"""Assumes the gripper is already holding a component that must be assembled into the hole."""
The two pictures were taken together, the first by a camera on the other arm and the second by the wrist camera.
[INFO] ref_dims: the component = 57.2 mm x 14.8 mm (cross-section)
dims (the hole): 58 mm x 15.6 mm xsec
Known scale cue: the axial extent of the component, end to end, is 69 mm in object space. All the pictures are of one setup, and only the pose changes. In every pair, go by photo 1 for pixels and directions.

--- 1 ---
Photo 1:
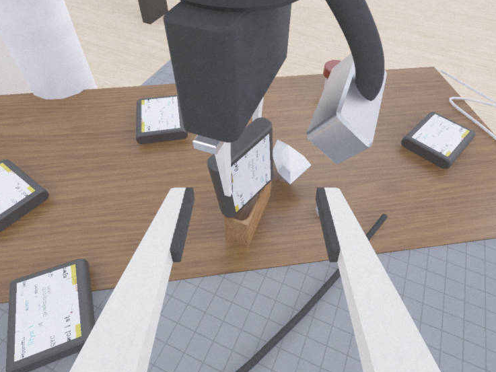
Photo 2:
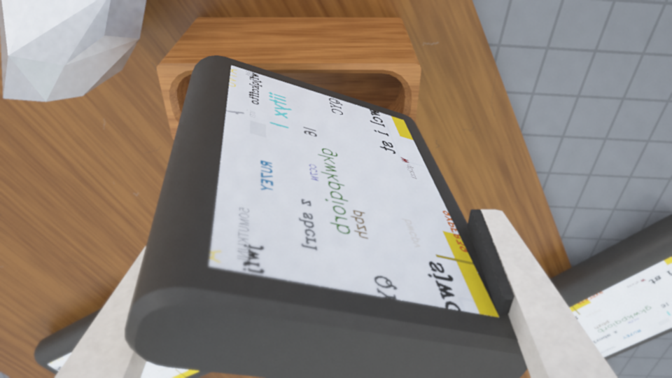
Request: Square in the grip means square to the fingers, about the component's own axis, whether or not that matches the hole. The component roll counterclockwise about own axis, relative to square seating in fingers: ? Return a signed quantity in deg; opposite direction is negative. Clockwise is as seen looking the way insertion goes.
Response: -22

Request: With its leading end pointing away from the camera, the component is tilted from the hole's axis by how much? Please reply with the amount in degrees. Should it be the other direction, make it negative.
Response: 6

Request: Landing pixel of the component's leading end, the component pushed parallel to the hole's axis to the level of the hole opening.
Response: (247, 196)

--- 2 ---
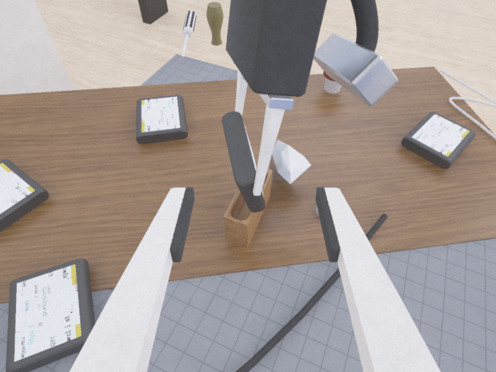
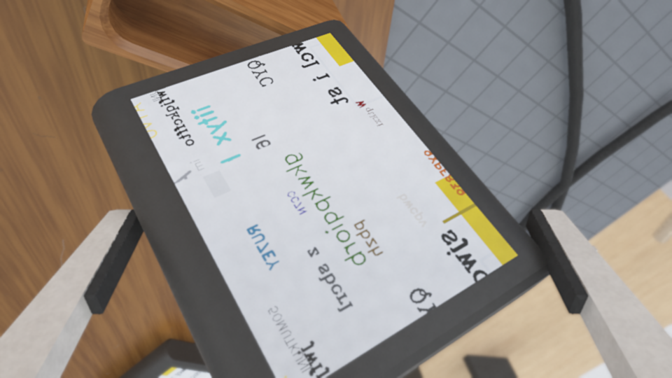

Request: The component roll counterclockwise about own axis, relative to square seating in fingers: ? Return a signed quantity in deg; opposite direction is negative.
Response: -7

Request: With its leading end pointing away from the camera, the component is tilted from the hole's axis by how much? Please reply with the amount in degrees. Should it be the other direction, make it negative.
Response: 19

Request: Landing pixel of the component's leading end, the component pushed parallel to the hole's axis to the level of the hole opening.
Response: (250, 188)

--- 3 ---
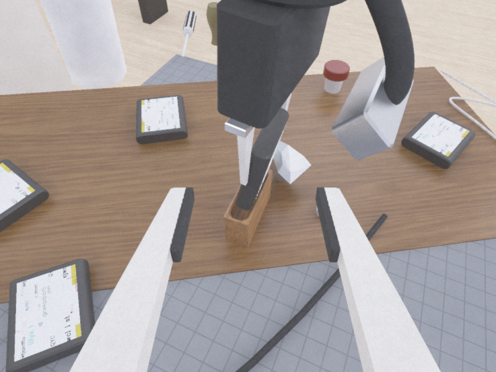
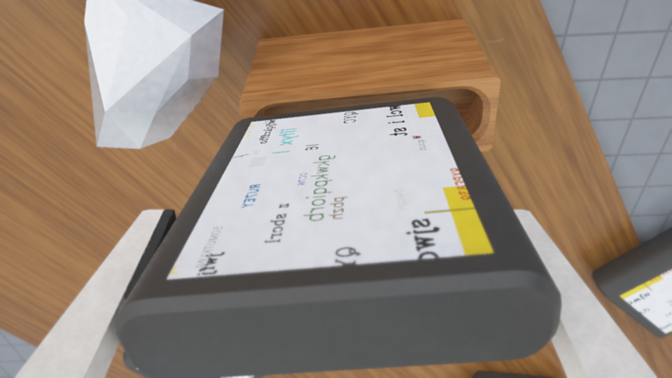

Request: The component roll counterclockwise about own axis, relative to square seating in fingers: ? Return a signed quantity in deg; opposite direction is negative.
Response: 7

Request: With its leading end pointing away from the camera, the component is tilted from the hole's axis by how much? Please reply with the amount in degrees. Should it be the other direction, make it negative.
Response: 2

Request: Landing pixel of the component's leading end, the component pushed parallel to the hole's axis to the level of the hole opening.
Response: (252, 186)

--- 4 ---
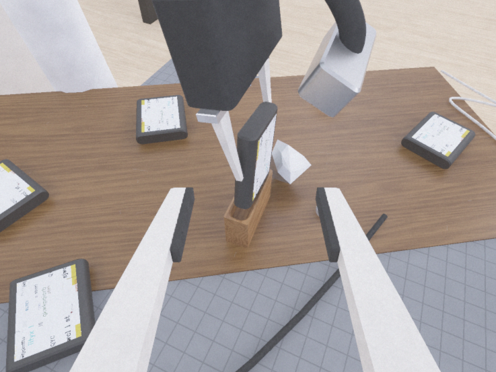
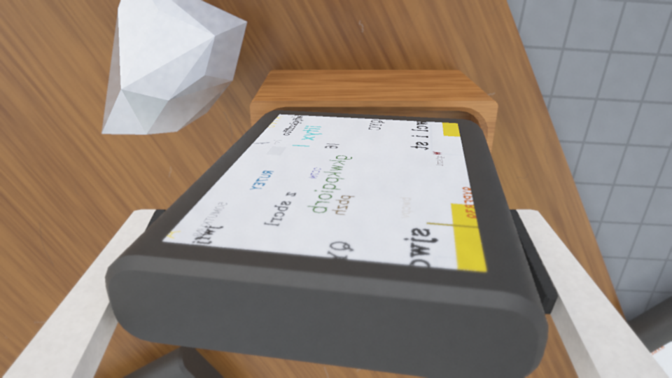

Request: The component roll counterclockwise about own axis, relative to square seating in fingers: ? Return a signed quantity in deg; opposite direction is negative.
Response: 0

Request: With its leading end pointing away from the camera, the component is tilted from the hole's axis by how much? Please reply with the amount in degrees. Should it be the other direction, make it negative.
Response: -9

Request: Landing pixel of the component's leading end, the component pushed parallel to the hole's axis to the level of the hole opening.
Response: (252, 191)

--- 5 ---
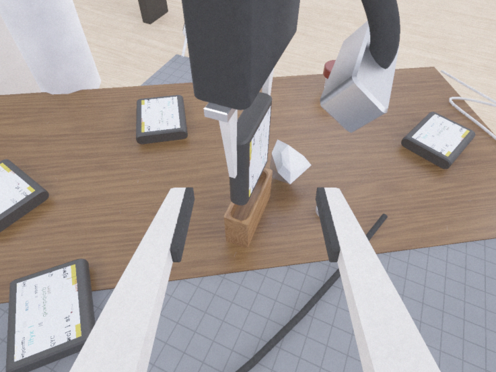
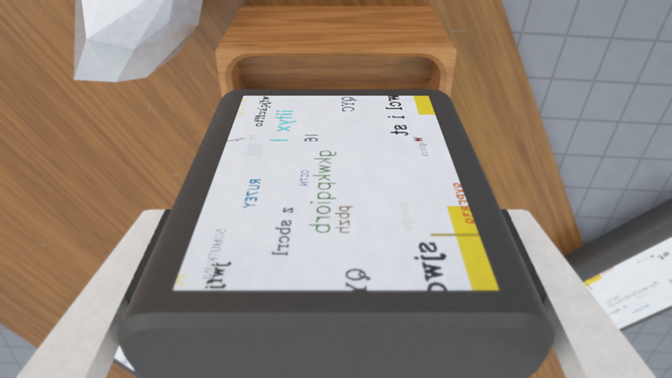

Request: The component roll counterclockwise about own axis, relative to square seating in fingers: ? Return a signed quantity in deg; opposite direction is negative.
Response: 0

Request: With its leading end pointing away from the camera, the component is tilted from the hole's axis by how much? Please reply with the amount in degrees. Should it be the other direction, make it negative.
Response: 0

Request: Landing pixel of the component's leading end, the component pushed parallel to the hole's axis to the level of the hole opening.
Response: (249, 192)

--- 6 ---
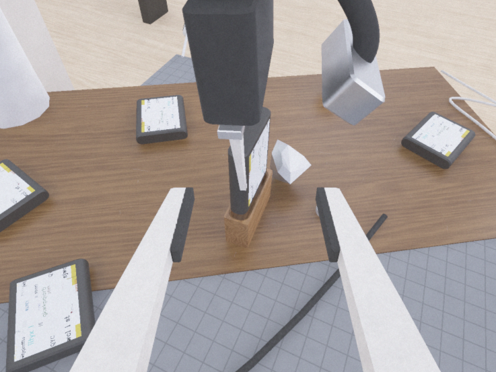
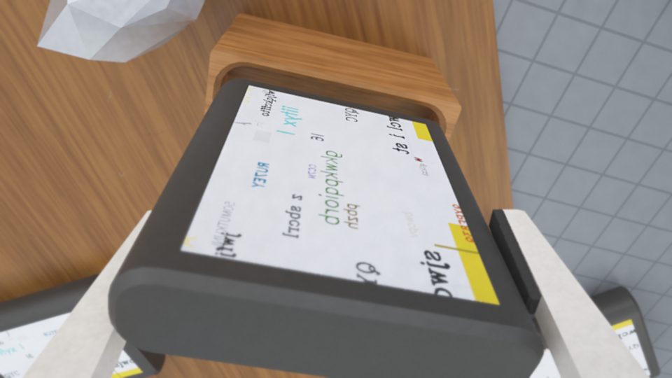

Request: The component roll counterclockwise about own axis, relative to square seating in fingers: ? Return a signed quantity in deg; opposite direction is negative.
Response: -13

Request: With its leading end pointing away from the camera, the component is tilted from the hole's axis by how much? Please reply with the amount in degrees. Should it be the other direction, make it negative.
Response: 0

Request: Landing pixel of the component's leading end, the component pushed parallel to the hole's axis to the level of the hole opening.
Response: (249, 192)
